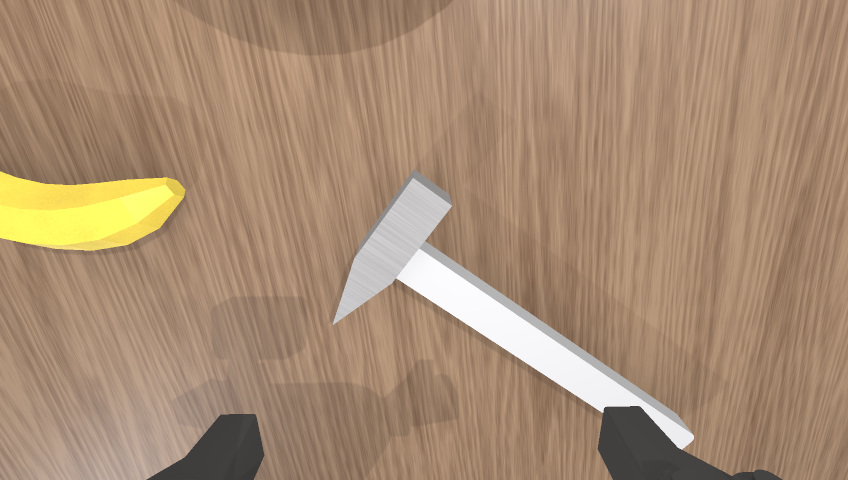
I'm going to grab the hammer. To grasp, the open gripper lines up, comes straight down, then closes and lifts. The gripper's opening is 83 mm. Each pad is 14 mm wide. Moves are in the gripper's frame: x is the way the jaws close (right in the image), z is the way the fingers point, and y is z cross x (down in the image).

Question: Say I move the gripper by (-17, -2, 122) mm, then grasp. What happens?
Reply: It's held firmly, and lifts cleanly.

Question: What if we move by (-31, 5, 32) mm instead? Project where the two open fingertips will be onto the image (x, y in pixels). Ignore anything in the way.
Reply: (202, 373) and (461, 368)

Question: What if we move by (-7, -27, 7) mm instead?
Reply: (225, 326) and (573, 318)

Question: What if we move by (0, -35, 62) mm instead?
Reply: (309, 223) and (542, 218)
